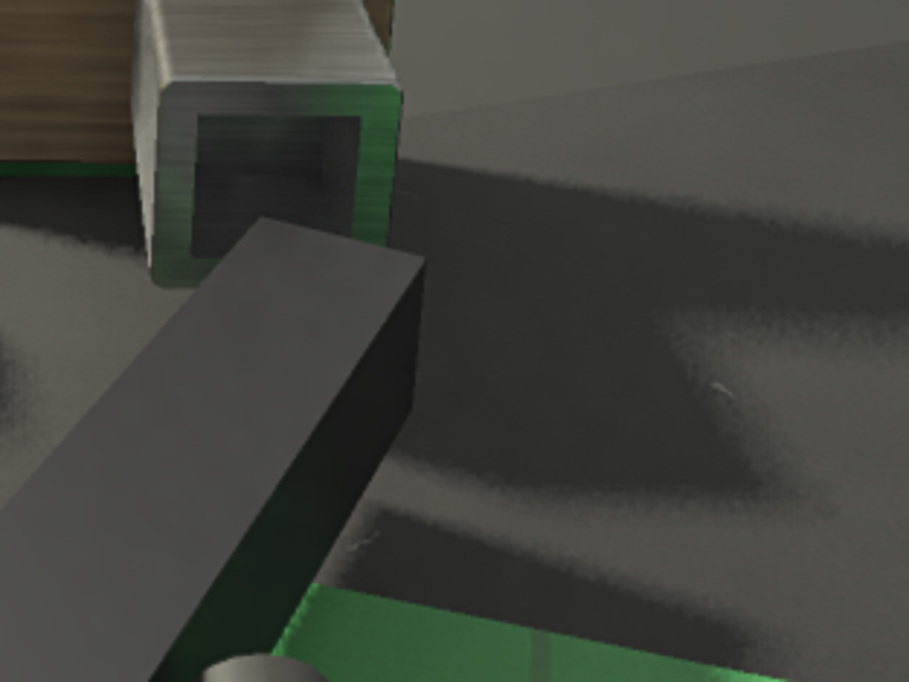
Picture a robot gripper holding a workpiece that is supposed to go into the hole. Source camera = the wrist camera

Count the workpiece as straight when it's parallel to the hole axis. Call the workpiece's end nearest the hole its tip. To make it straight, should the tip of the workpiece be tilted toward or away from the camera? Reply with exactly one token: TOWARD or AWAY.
TOWARD
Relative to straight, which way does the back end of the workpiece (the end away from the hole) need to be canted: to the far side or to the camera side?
Far side
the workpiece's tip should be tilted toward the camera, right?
yes
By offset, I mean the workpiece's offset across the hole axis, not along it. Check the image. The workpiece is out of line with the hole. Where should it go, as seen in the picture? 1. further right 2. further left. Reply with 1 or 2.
2
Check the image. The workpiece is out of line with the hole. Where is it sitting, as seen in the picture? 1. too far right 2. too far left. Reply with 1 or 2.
1
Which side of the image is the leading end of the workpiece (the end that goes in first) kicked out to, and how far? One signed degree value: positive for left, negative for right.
-26.8°
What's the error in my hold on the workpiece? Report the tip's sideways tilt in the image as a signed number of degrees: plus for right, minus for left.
26.8°
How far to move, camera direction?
5.8 mm toward the camera.
